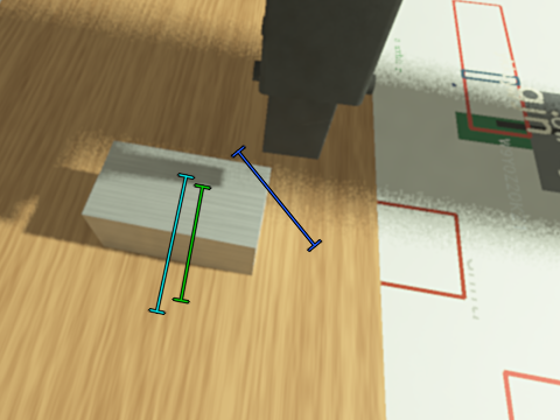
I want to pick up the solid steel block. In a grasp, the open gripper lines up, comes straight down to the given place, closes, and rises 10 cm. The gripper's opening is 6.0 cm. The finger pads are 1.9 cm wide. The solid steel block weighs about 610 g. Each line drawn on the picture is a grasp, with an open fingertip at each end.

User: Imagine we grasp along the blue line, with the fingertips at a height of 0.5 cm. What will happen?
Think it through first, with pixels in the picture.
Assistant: Open fingertips: (238, 151) and (314, 245)
Way in: clear.
The fingers overlap it by 2.7 cm from their tips.
They meet a corner or a slope.
That's too steep for friction to hold.
Answer: It slips out as the fingers close.
